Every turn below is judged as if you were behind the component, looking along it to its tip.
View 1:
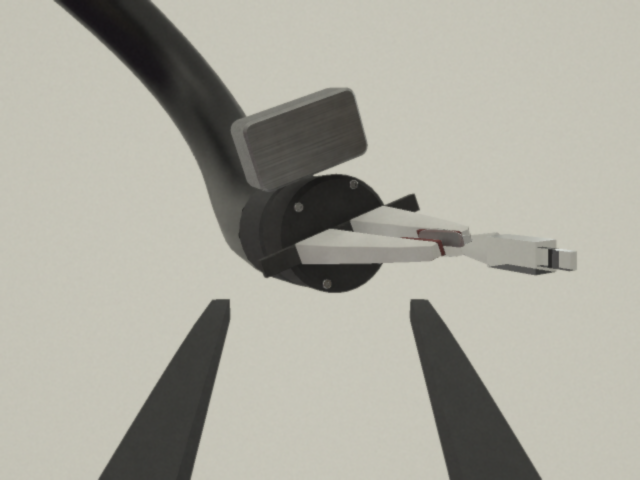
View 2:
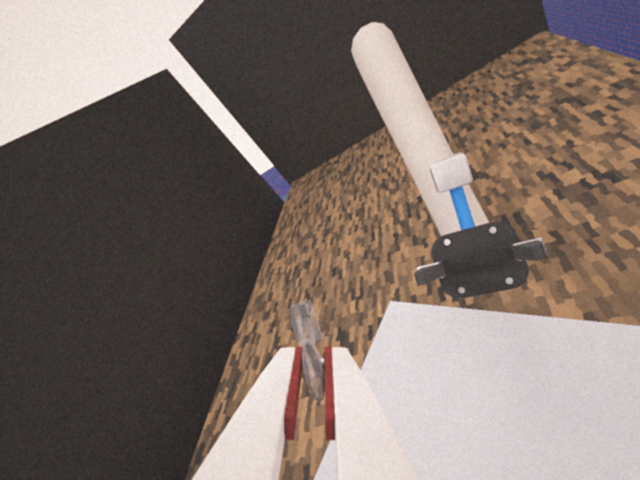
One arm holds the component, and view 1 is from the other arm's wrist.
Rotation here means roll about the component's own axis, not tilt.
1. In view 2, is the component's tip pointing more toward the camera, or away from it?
Away
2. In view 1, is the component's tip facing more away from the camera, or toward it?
Toward
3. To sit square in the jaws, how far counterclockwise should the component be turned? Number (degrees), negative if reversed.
-18
